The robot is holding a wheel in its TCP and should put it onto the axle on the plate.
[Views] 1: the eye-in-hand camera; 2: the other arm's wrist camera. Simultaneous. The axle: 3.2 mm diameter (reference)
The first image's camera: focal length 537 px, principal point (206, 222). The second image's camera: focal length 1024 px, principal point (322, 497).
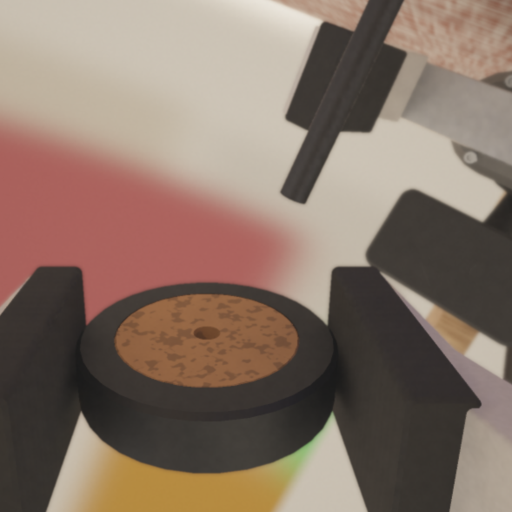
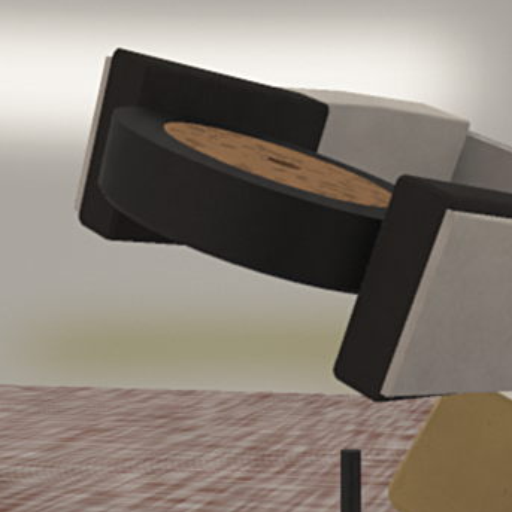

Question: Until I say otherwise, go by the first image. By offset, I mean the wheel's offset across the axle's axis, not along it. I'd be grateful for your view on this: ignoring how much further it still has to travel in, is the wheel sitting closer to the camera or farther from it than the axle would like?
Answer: farther
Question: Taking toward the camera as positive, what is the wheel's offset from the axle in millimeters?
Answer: -20.6 mm
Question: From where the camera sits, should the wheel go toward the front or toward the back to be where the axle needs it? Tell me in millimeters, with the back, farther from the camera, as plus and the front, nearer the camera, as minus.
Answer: -20.6 mm
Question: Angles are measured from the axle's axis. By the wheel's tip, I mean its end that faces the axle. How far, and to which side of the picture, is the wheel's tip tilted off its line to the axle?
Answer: 22° to the left
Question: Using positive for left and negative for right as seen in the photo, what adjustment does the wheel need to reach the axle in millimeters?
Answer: -2.8 mm
